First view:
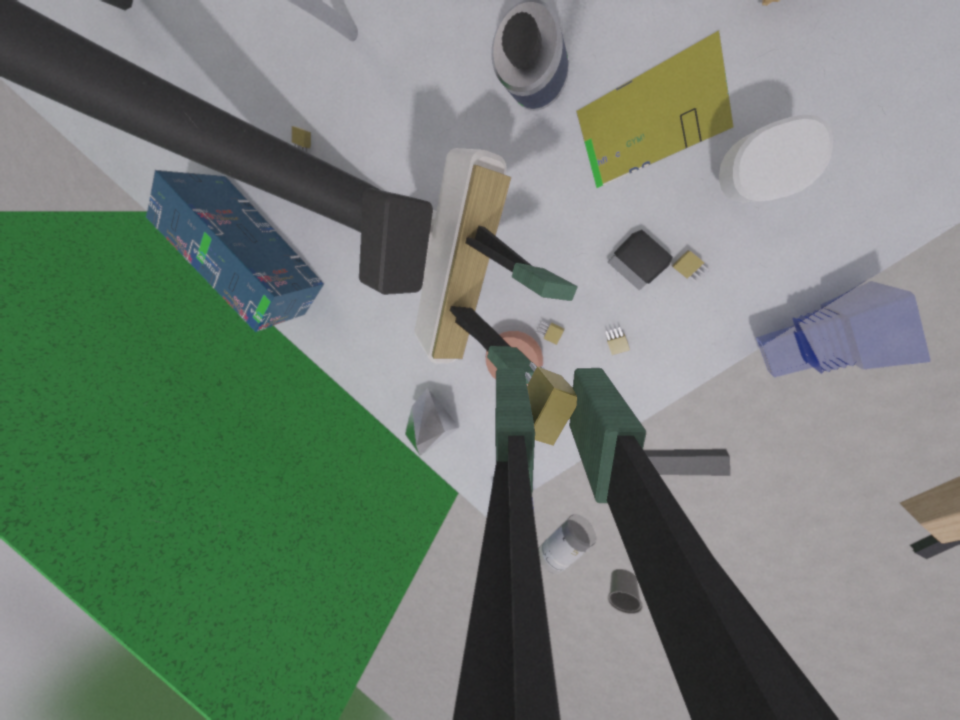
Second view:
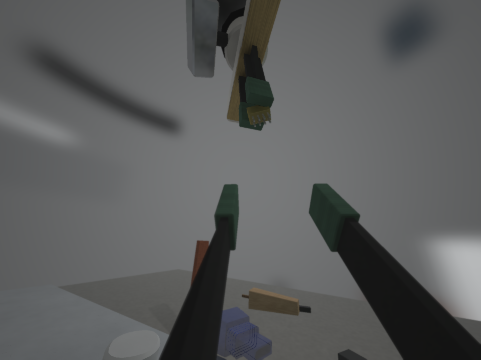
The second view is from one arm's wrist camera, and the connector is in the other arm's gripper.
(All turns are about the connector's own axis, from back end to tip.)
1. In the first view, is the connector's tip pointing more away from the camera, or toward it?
away
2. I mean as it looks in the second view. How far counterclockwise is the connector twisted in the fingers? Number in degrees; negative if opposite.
25
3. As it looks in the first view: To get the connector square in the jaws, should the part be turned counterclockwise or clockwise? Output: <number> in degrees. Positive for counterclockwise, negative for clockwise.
25
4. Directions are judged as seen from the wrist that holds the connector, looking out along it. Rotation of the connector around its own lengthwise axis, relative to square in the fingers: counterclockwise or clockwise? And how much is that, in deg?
clockwise, 25°
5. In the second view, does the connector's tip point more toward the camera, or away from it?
toward
